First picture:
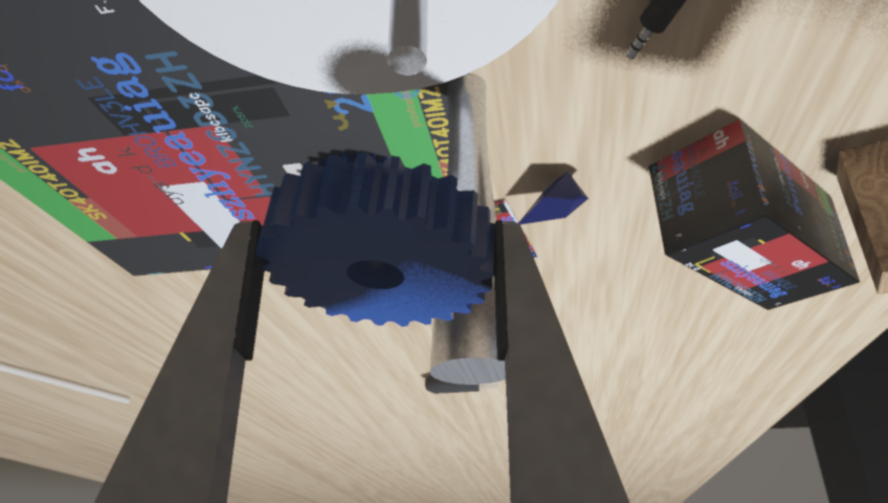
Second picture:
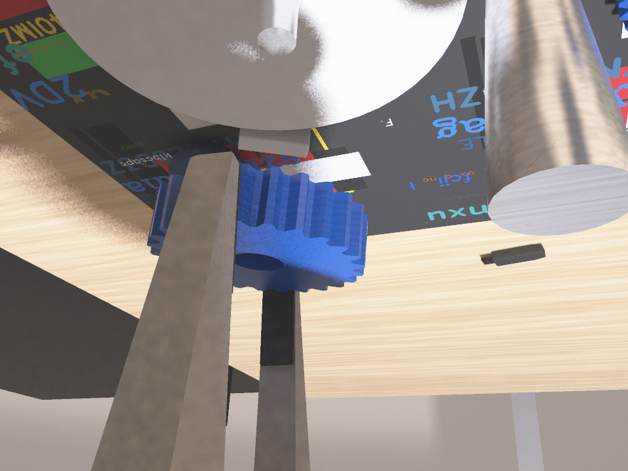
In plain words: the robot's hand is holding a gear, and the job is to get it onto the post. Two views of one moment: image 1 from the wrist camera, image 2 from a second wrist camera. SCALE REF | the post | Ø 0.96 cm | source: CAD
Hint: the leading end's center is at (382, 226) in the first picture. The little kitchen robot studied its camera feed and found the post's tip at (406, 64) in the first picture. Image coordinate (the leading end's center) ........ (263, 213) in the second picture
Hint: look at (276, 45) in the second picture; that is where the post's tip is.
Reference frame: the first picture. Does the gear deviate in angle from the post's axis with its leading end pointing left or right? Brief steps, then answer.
Leading end at (382, 226)
10 mm back along its center line: (376, 269)
If it were straight, that would be at (380, 271)
The difference has a component of 4.2 px left
At about 5.16 px/mm, that's 4.2 / 5.16 = 0.8 mm
Its tail end leans asin(0.8 / 10) = 5° that way, so its leading end points right
=> right
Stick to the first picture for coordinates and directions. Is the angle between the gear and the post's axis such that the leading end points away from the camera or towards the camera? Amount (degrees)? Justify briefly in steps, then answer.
If it were straight, the gear would be seen about 60° from end-on
It's seen about 57° from end-on
Its tail end leans 60 - 57 = 3° towards the camera, so its leading end points away from the camera
=> away, 3°
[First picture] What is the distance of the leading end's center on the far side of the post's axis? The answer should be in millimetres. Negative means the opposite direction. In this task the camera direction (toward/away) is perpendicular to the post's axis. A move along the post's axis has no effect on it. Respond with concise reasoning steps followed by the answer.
The first picture: leading end at (382, 226), post at (406, 64)
The second picture: leading end at (263, 213), post at (276, 45)
Let g be the gap along the axis, d the offset away from the first picture's camera, and s the offset to the right in the first picture
s ≈ -3.6 mm
In the first picture it looks 32.0 mm out along the axis: 0.72 g + 0.7 d + 0.01 s = 32.0
In the second picture it looks 0.4 mm across the axis (right is positive): 0.98 d - 0.21 s = 0.4
Solving: g = 44.8 mm, d = -0.4 mm
=> -0.4
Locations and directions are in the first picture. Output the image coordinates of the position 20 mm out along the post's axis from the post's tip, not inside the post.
(404, 131)
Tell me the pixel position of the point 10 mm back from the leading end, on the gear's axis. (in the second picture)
(257, 256)
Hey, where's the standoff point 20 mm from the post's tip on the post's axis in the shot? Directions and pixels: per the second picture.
(270, 110)
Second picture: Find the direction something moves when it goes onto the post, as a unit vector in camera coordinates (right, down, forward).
[0.04, -0.90, 0.44]
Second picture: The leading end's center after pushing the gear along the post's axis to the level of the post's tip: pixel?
(277, 55)
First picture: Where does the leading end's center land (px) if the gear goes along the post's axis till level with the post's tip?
(391, 62)
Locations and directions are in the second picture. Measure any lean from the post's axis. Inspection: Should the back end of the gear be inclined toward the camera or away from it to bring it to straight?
The back end should be inclined 5° toward the camera.
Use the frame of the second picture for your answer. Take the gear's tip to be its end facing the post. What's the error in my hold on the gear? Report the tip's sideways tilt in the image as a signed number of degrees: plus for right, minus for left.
2°
